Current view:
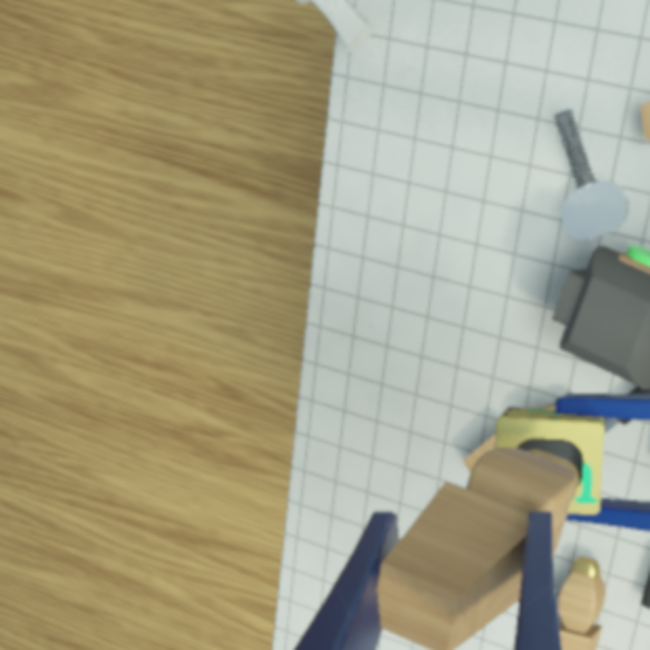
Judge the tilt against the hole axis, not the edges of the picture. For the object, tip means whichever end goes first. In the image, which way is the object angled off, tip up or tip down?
Tip up
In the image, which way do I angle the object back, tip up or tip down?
Tip down
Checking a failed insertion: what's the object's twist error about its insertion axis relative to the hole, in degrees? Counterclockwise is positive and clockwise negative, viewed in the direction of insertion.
-14°
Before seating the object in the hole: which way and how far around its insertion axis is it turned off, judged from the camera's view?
clockwise 14°
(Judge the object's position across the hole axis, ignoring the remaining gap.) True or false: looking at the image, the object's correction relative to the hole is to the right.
False
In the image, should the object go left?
Yes
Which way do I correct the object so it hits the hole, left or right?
left
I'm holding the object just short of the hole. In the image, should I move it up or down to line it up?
down
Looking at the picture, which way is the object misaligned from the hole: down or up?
Up
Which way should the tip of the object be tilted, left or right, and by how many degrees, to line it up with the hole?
Left, 18 degrees
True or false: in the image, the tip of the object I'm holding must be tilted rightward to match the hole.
False
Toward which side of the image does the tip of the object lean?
Right
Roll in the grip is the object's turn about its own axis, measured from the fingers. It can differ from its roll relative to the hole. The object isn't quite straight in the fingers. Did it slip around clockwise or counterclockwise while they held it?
It slipped around clockwise, 16 degrees.
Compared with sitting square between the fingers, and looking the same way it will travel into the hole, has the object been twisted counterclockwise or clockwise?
clockwise
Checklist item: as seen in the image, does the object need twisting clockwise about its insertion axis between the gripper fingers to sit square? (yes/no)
No
